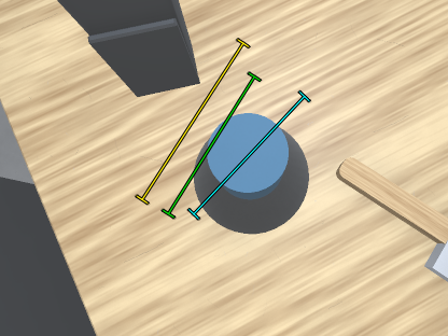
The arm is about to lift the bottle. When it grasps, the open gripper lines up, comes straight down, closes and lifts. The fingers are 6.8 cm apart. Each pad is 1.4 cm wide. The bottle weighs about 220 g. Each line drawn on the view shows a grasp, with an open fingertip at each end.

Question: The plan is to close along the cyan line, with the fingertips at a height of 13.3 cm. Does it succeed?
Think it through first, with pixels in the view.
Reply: Open fingertips: (193, 214) and (304, 96)
Way in: clear.
The fingers overlap it by 2.4 cm from their tips.
Width at the pads: 2.8 cm
Once gripped, the pads press on it head-on.
Weight: about 220 g
Center of mass: (253, 187), 0.3 cm horizontally from the middle of where it's gripped
The pads can hold that.
Answer: Yes
